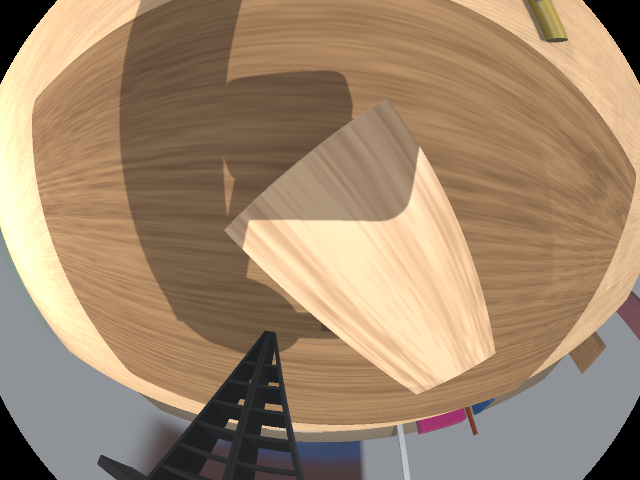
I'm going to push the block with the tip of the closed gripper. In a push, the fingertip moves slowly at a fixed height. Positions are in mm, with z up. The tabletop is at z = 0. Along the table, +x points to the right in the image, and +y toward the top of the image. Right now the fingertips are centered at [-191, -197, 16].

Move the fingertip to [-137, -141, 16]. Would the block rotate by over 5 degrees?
Yes

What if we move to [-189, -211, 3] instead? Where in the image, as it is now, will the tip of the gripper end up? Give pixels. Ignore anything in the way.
[281, 336]

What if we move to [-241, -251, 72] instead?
[197, 436]
